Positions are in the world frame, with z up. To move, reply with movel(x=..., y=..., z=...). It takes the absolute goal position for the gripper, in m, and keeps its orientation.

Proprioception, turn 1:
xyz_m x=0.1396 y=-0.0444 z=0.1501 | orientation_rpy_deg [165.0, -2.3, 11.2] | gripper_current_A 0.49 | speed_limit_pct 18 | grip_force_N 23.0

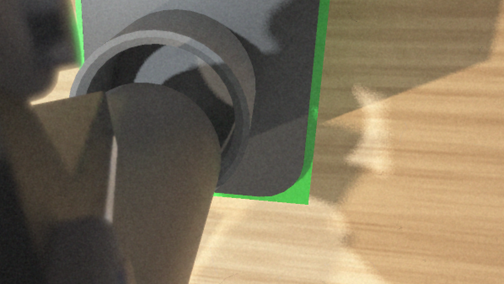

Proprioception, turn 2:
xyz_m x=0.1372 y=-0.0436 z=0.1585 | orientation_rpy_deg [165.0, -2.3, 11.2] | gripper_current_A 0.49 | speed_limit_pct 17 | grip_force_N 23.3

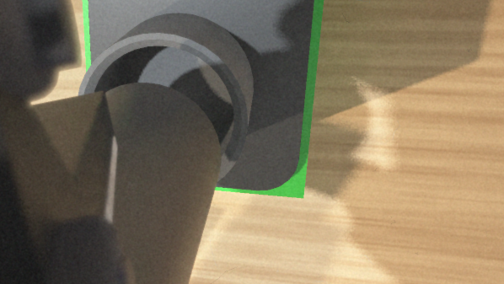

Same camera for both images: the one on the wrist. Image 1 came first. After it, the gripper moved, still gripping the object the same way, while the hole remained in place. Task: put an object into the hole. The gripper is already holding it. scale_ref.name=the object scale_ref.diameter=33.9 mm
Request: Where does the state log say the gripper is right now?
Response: x=0.1372 y=-0.0436 z=0.1585
